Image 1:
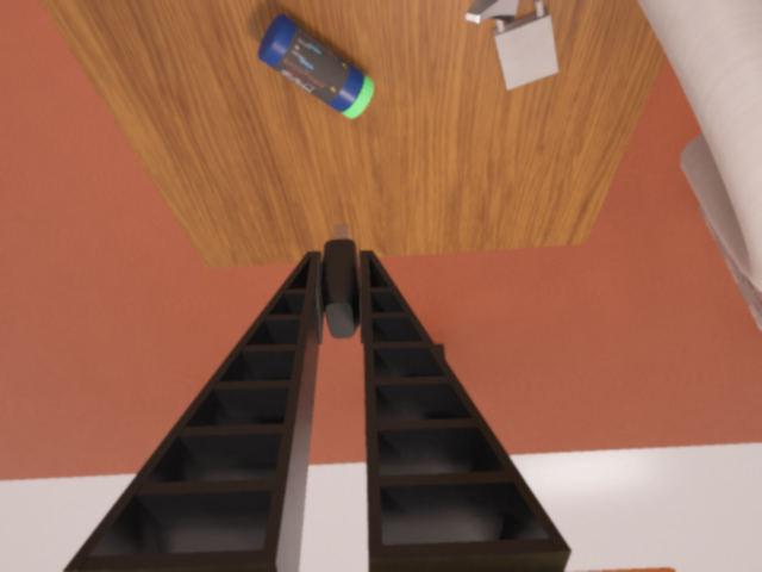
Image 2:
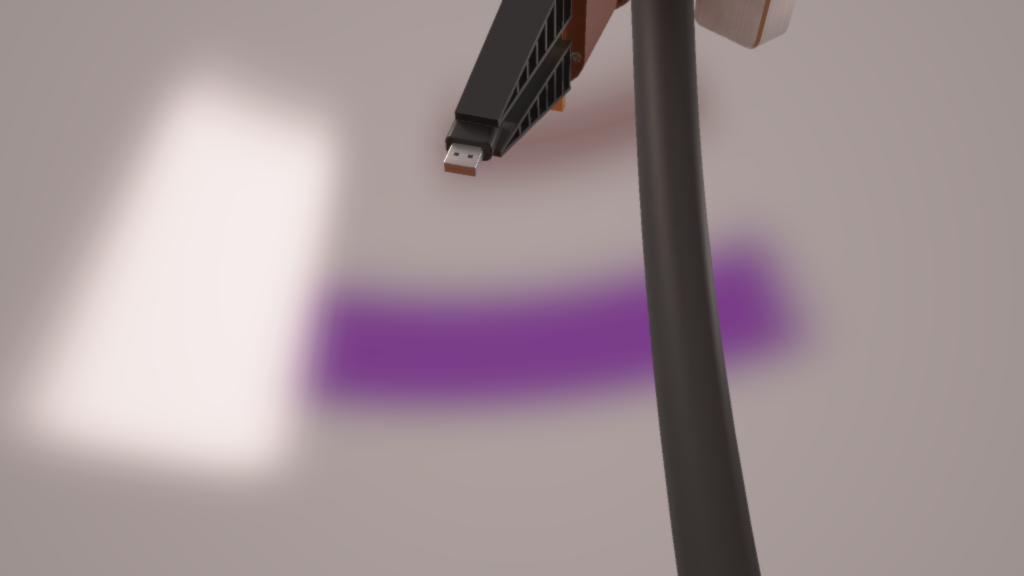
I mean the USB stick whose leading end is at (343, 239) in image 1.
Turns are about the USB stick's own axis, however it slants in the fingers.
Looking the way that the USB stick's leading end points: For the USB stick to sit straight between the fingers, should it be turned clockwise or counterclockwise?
clockwise

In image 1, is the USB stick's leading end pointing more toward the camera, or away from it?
away

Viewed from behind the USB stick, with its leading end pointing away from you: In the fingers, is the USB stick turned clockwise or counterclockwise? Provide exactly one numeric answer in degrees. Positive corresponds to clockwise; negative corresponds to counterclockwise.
-4
